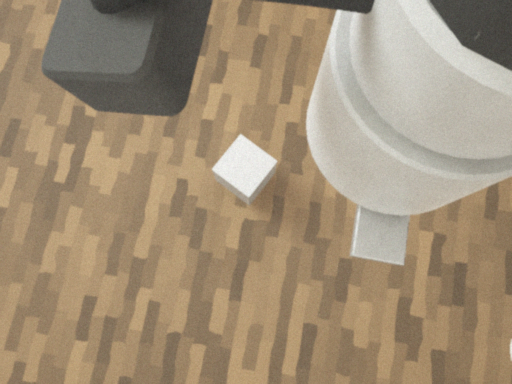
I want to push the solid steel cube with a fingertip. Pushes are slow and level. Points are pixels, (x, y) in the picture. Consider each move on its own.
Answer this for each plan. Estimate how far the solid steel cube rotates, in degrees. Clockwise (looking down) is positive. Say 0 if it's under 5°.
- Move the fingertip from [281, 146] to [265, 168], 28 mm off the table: 31
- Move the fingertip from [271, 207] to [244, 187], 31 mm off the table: 16
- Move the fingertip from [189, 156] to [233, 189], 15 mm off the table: -34
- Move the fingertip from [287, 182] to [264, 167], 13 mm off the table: -25
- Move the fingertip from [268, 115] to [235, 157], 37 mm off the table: -36
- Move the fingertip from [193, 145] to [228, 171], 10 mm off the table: -27
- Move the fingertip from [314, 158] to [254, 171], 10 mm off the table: 7
